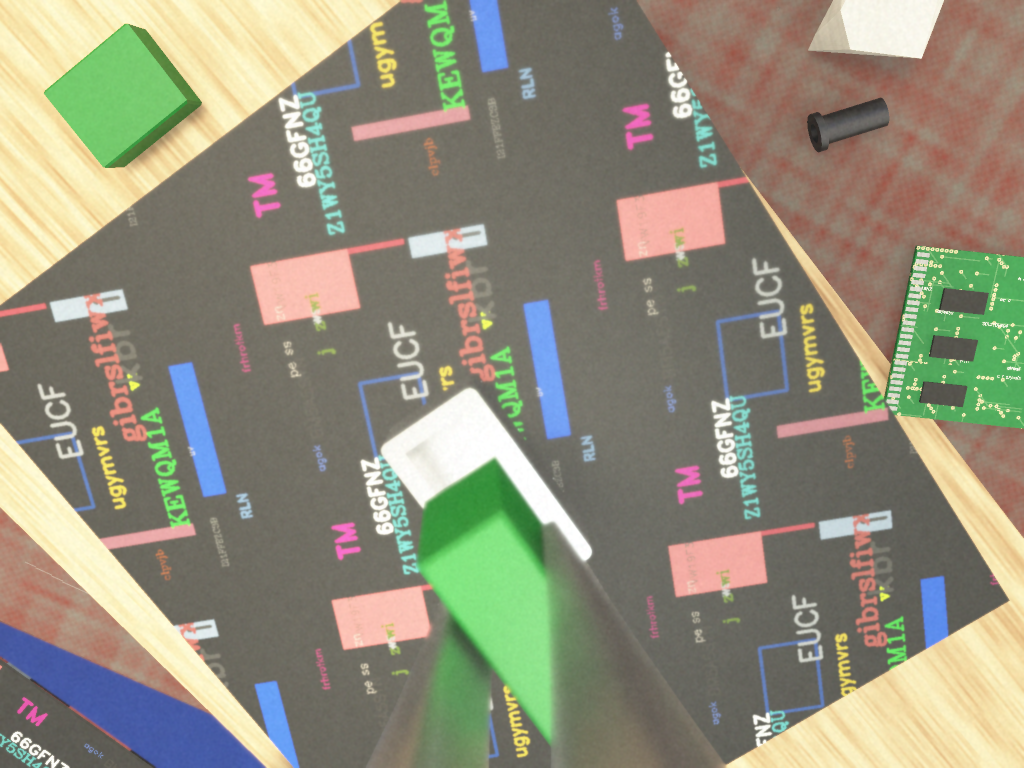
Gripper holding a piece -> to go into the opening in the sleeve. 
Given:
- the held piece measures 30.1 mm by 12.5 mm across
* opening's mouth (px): (487, 502)
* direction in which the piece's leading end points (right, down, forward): [-0.05, -0.20, 0.98]
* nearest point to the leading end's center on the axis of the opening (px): (481, 564)
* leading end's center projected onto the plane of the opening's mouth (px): (517, 495)
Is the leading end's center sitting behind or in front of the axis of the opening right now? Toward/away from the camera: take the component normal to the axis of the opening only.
in front
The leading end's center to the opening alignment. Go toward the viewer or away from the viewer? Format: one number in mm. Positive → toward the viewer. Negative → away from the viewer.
-1.5
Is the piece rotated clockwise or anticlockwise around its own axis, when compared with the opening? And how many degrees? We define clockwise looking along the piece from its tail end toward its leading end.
1° clockwise
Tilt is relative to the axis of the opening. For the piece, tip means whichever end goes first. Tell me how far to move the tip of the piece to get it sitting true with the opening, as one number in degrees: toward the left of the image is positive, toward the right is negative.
-3°
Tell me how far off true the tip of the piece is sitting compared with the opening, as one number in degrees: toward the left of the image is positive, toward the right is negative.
3°
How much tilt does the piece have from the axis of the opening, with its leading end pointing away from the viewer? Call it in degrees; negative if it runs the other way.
2
